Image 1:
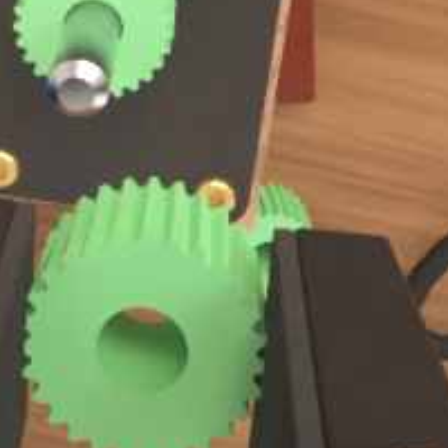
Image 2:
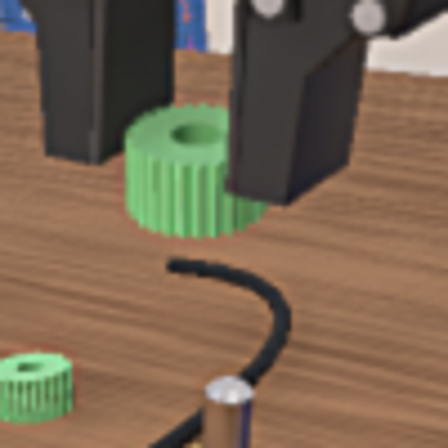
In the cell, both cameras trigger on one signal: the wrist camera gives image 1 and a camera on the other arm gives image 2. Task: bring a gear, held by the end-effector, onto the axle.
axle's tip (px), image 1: (76, 94)
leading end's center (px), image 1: (150, 283)
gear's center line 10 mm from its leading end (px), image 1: (143, 338)
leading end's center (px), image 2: (197, 204)
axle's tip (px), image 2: (229, 383)
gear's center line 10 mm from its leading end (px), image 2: (197, 146)
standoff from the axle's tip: 25 mm
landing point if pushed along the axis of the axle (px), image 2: (190, 352)
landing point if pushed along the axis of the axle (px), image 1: (160, 155)
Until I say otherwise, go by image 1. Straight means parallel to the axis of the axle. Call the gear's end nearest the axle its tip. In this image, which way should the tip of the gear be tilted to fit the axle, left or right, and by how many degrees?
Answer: Left, 2 degrees
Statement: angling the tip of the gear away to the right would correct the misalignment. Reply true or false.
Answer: false
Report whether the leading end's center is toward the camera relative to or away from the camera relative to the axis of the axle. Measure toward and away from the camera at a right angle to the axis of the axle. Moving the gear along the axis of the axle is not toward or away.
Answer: away
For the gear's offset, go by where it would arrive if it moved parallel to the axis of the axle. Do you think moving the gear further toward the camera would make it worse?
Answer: No
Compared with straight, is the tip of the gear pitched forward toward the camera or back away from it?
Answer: The tip is pitched back away from the camera.
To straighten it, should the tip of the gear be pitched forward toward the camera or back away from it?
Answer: The tip should be pitched forward toward the camera.
